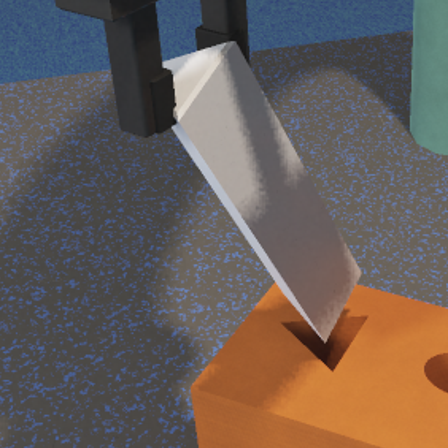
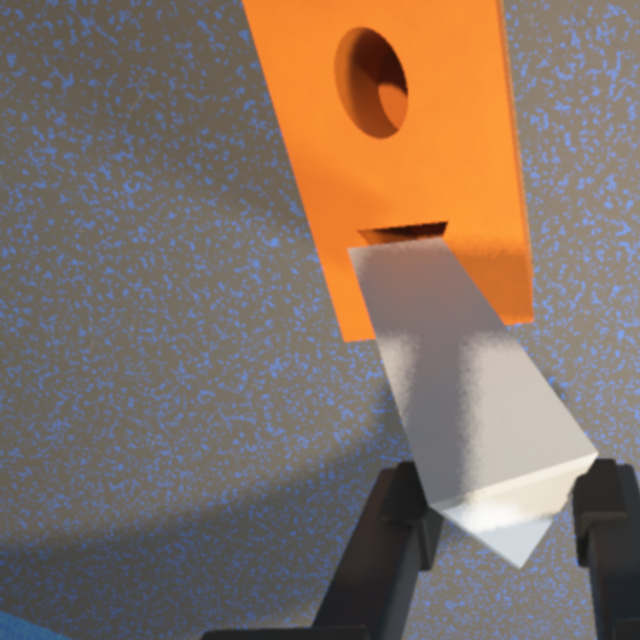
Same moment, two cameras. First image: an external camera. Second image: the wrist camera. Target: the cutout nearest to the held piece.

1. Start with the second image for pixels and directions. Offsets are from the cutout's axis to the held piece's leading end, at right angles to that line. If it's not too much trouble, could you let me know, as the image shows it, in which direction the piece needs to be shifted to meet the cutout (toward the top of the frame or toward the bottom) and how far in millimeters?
Toward the top of the frame, 1.6 mm
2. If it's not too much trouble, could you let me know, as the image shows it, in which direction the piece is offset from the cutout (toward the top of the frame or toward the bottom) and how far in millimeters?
Toward the bottom of the frame, 1.6 mm
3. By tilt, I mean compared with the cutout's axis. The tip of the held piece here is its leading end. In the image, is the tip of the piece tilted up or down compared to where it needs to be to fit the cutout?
up
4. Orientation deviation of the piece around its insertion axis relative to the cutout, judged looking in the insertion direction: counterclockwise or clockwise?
clockwise
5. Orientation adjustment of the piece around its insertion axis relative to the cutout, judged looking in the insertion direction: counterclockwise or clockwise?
counterclockwise
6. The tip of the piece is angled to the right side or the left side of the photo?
It is angled to the left side.
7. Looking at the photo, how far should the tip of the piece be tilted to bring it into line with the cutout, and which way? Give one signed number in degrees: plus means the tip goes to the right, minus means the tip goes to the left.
22°
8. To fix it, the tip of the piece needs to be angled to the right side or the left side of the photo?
It needs to be angled to the right side.
